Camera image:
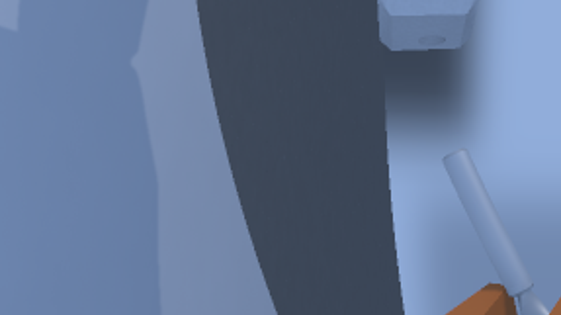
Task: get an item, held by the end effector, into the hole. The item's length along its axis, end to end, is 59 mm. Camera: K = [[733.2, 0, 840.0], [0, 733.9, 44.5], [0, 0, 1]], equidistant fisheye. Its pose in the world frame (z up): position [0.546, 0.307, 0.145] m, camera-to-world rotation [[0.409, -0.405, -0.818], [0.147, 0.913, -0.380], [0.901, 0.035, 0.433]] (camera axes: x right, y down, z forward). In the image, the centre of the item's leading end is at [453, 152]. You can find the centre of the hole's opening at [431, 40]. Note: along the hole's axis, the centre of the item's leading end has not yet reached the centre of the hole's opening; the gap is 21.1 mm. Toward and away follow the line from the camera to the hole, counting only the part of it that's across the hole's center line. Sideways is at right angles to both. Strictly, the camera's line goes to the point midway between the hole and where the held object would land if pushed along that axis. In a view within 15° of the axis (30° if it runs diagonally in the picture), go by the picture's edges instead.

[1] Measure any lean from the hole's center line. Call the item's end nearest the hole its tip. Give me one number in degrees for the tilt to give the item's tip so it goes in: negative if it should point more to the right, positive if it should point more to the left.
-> -19°
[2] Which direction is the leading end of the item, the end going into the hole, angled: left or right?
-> left
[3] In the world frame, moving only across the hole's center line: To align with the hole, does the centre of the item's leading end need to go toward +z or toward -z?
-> -z
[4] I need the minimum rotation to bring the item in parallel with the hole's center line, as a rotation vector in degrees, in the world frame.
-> [-19, 0, -9]
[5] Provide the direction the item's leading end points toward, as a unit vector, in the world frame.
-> [0.20, -0.88, -0.43]
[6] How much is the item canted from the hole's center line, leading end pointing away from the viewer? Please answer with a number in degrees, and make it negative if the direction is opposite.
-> -8
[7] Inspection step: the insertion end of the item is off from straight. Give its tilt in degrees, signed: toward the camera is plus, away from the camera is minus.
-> 8°
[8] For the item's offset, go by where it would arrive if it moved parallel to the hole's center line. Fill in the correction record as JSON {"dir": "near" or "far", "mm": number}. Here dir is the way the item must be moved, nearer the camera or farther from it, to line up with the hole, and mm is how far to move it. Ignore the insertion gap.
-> {"dir": "far", "mm": 1.6}
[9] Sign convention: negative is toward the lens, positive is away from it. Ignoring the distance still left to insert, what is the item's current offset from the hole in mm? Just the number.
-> -1.6
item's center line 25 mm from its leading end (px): [518, 284]
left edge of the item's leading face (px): [443, 157]
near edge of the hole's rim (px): [431, 35]
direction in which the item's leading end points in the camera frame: [-0.43, -0.90, -0.02]
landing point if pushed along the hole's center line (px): [444, 36]
